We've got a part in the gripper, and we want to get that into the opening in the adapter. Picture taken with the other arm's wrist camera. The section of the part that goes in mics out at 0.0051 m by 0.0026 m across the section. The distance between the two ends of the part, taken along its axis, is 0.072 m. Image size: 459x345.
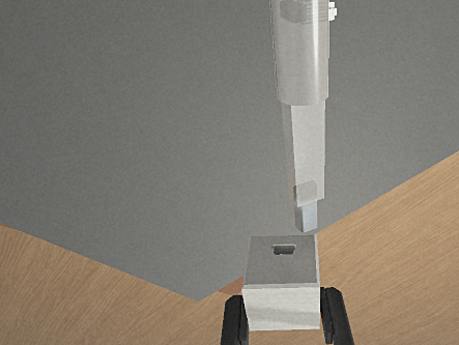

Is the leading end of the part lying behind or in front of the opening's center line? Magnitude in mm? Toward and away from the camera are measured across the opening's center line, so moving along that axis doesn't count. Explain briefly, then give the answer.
Tip at (307, 227), opening at (283, 249)
Gap along the axis ≈ 5.1 mm
Pushed straight in, it lands at (308, 243)
Its miss has a component of 4.9 px away from the viewer
Scale that way ≈ 3.09 px/mm
Offset = 4.9 / 3.09 = 1.6 mm
So: Behind, 1.6 mm

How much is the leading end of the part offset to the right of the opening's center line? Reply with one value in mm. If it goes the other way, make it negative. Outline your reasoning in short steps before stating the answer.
Tip at (307, 227), opening at (283, 249)
Gap along the axis ≈ 5.1 mm
Pushed straight in, it lands at (308, 243)
Its miss has a component of 24.5 px to the right
Scale that way ≈ 4.3 px/mm
Offset = 24.5 / 4.3 = 5.7 mm
So: 5.7

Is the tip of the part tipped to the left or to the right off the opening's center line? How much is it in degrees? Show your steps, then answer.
Tip at (307, 227)
30 mm back along its center line: (303, 101)
If it were straight, that would be at (305, 103)
The difference has a component of 2.3 px to the left
At about 5.58 px/mm, that's 2.3 / 5.58 = 0.4 mm
Its back end leans asin(0.4 / 30) = 1° that way, so its tip points to the right
So: Right, 1°

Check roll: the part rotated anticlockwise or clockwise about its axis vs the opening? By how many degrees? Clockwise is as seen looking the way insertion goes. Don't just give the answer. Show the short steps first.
Across its tip, its midline runs from (297, 230) to (317, 223)
Matched to the opening, that would run from (296, 227) to (318, 226)
So it's rolled about 26° anticlockwise
So: Anticlockwise, 26°

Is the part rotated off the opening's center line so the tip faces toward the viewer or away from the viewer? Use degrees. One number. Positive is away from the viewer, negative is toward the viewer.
-1

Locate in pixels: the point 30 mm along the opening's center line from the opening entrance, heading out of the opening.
(275, 134)

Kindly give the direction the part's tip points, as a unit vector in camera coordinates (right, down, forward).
[0.03, 0.80, 0.60]

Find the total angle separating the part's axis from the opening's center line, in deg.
2°
